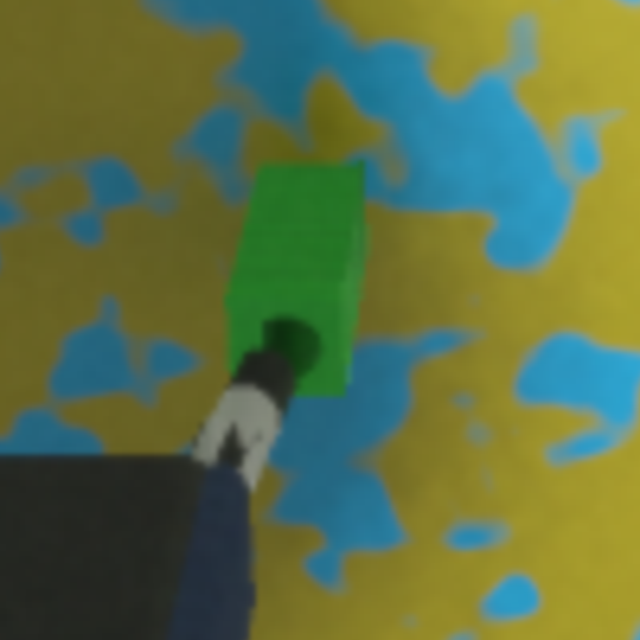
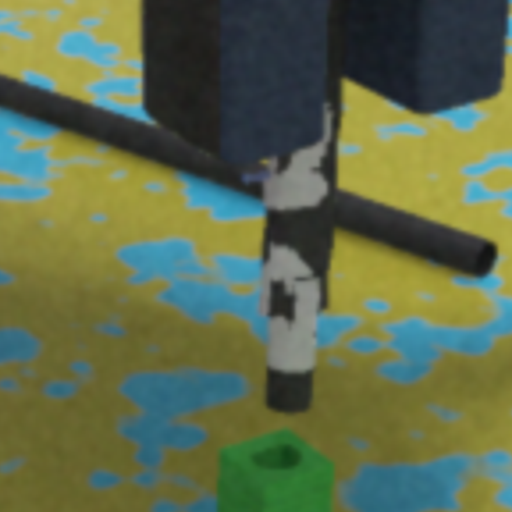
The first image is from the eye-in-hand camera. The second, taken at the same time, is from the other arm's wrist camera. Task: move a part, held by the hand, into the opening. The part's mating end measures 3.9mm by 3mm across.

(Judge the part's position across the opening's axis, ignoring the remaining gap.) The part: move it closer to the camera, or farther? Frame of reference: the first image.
Farther
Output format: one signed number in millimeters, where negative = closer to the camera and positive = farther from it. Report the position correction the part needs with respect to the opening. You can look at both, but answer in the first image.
1.2
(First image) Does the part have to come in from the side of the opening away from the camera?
No
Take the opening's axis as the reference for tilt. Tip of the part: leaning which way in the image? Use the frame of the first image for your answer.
Right
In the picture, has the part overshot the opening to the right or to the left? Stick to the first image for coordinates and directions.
It has overshot to the left.
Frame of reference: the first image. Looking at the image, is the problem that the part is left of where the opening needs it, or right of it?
It's left of it.
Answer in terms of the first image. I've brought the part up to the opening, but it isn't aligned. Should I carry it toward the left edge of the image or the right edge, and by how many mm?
The right edge, 0.8 mm
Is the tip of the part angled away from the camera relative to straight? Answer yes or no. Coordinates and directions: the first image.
yes
